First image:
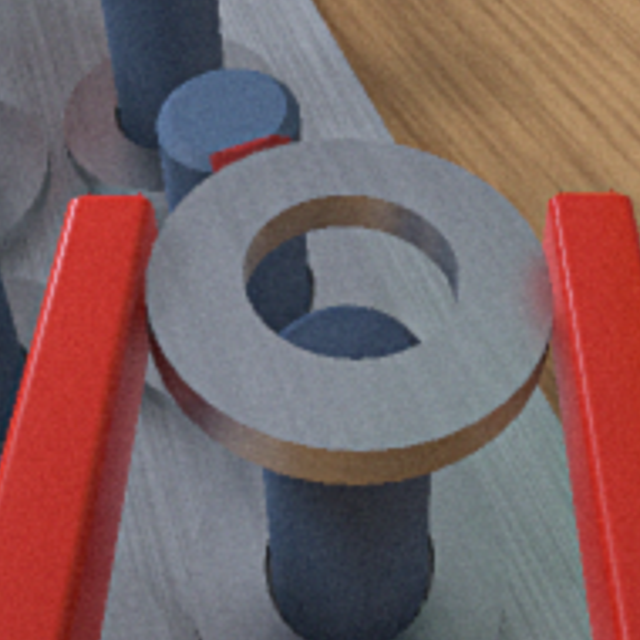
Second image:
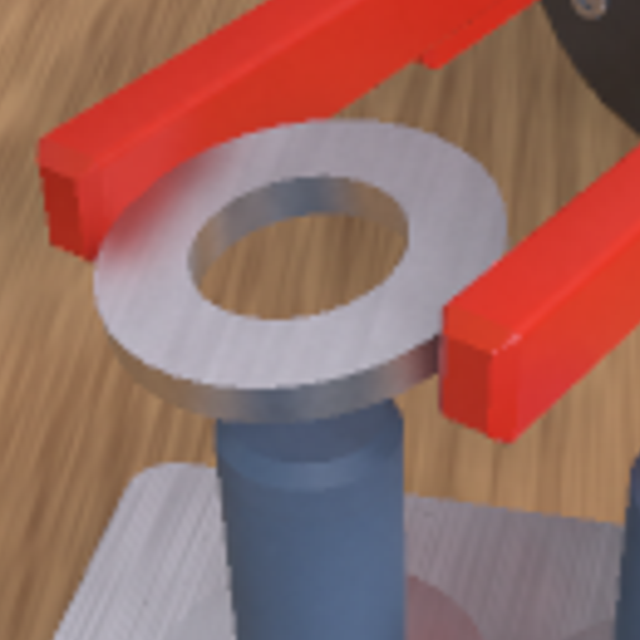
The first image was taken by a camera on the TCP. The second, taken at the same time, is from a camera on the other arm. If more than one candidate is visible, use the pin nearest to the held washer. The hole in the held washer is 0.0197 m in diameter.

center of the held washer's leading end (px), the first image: (349, 304)
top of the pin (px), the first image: (344, 372)
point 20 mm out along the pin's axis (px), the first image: (341, 239)
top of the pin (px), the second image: (307, 413)
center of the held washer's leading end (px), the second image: (306, 283)
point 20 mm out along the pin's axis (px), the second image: (296, 228)
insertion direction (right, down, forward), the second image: [0.02, 0.66, 0.75]
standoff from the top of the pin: 13 mm
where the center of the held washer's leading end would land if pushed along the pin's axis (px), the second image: (313, 400)
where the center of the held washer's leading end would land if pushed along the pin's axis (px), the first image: (351, 388)
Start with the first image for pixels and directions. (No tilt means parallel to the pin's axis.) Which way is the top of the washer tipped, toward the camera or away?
away
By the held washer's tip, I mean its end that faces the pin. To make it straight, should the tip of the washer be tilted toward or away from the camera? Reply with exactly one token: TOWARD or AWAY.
AWAY
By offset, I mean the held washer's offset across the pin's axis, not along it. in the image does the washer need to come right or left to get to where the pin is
left
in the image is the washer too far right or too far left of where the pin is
too far right
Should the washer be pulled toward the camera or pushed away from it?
pushed
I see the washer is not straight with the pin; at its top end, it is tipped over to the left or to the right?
It is tipped to the right.
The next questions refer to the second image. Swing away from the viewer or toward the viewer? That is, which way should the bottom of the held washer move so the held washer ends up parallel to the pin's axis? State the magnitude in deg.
3.0 degrees toward
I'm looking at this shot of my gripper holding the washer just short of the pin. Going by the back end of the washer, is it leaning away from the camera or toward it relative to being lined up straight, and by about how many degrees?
Toward the camera, 3.0°
